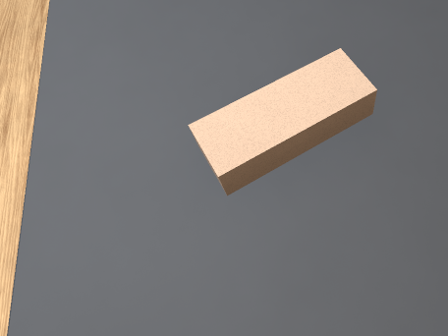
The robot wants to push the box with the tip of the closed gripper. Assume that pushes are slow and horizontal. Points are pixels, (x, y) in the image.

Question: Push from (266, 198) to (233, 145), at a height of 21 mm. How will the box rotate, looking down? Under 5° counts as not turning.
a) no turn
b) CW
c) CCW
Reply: b

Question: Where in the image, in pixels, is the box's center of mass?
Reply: (286, 119)

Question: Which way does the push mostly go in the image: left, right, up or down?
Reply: up
